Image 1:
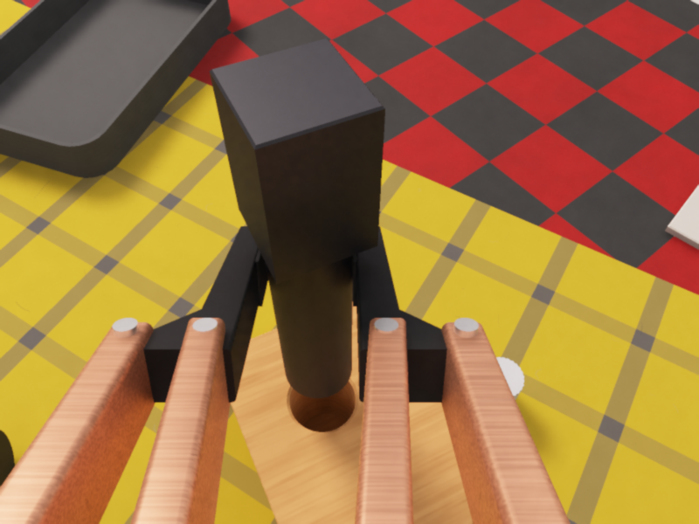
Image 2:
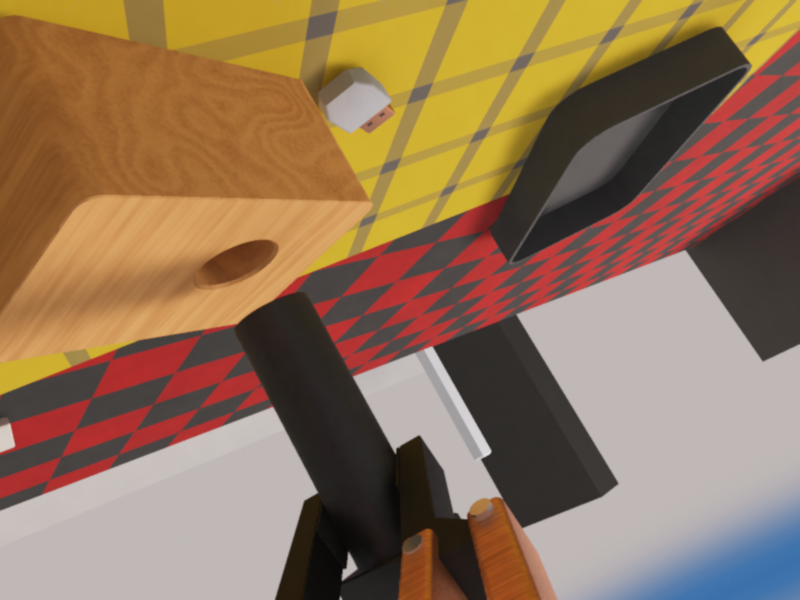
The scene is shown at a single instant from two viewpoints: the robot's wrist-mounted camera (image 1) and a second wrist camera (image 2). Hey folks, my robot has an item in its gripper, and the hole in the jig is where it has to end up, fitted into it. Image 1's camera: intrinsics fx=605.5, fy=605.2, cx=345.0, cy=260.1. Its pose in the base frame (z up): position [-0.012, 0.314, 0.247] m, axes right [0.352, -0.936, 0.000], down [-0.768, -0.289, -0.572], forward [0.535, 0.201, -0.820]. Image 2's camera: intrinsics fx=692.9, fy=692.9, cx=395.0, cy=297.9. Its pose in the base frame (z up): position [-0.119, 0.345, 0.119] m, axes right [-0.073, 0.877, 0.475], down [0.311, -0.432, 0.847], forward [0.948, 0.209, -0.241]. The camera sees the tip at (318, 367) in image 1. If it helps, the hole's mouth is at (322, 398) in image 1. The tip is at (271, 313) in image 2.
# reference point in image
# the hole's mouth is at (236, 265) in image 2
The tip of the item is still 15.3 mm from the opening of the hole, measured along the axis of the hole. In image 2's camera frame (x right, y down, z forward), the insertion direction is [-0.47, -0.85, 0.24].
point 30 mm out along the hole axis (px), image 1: (319, 361)
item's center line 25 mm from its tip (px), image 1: (315, 327)
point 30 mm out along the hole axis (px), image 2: (284, 360)
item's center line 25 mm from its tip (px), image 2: (314, 392)
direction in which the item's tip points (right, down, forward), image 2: [-0.49, -0.85, 0.19]
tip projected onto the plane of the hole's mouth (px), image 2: (247, 266)
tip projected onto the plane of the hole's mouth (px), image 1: (320, 385)
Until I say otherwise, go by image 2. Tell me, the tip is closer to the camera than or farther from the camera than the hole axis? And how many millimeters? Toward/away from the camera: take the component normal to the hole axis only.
4 mm farther
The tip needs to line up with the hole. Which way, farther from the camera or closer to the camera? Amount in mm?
4 mm closer
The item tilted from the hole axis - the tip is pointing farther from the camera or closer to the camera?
closer
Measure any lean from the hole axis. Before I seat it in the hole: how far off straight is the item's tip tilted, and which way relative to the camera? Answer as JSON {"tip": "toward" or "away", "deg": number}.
{"tip": "toward", "deg": 2.9}
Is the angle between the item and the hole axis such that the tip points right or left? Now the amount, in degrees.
1.3° left
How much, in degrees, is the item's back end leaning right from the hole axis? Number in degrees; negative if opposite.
1.3
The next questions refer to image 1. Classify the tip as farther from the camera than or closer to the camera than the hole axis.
farther
